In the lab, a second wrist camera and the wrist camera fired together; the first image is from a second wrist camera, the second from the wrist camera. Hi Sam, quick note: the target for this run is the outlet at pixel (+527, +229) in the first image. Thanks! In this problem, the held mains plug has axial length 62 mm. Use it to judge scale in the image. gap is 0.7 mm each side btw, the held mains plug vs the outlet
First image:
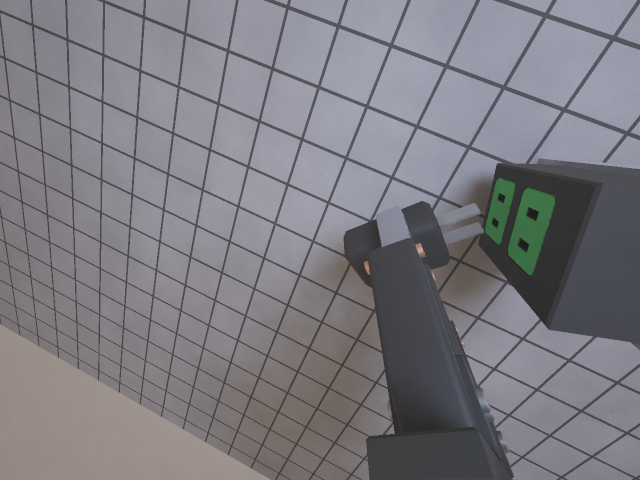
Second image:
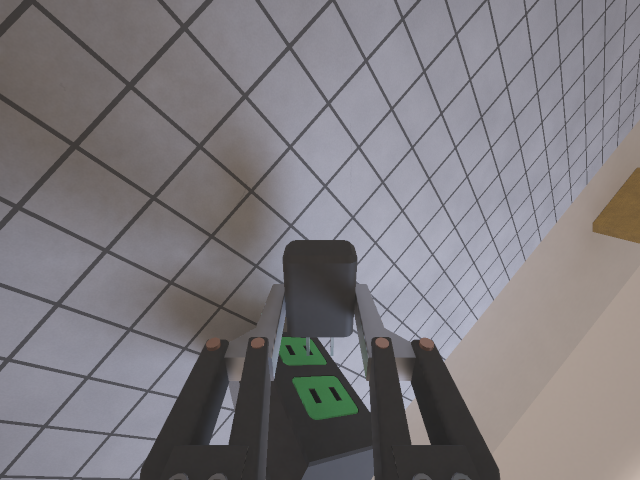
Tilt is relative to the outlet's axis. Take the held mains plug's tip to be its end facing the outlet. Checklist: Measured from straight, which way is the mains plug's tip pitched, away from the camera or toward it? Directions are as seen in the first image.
The tip is pitched 6° toward the camera.
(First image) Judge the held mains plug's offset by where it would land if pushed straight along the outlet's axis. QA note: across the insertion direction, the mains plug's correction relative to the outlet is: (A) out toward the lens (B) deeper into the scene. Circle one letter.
A
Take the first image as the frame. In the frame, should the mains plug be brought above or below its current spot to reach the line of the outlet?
Below
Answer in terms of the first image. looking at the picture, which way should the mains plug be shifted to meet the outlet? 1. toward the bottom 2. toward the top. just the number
1
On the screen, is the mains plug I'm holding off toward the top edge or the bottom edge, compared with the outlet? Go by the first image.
top
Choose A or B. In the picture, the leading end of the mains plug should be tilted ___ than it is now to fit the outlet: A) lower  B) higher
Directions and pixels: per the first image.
A
